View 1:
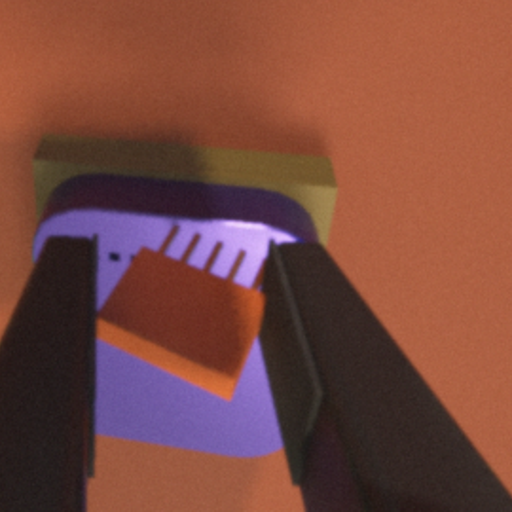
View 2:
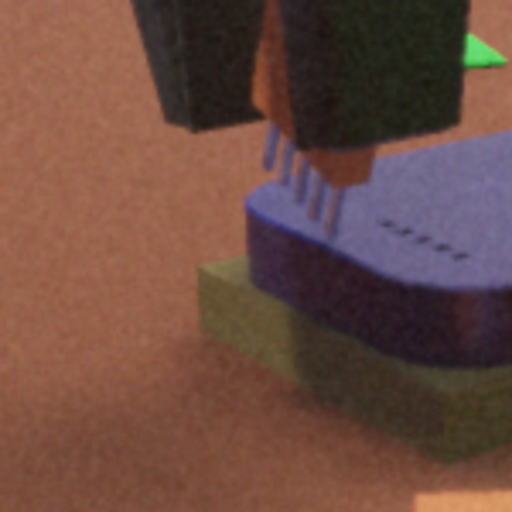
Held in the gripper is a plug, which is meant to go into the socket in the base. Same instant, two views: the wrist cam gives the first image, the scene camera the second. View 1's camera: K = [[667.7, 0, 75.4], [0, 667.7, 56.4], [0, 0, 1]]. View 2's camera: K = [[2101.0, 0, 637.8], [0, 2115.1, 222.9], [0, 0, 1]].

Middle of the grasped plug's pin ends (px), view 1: x=220, y=243
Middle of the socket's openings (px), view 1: x=135, y=259
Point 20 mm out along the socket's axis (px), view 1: x=119, y=365
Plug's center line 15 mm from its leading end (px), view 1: x=182, y=315
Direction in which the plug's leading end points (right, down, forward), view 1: [0.50, -0.42, 0.76]
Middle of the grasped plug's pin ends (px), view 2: x=298, y=201
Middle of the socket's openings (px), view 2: x=422, y=239
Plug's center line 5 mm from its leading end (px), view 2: x=304, y=164
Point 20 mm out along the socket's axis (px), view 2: x=419, y=63
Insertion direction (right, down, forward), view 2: [-0.02, 0.95, 0.31]
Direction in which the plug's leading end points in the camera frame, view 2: [-0.24, 0.82, 0.53]
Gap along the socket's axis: 2.6 mm
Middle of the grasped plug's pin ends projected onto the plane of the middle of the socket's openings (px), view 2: x=298, y=224
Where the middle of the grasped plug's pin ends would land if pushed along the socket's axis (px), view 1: x=220, y=231
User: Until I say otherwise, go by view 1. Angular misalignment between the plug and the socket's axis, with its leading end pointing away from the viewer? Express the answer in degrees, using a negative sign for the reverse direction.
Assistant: 0
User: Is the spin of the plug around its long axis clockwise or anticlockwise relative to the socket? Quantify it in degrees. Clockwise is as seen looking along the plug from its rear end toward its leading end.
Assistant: 1° clockwise
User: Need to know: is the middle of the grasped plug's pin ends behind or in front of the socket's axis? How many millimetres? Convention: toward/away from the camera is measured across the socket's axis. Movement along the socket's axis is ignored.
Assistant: 8.0 mm in front
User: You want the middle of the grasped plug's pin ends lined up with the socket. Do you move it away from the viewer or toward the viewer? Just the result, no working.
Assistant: Away
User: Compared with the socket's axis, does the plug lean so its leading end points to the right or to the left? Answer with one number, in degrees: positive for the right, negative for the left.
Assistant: 19
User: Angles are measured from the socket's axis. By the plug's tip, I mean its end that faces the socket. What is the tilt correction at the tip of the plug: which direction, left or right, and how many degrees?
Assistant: Left, 19°
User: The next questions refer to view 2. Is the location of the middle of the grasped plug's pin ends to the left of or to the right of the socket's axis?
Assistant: Left
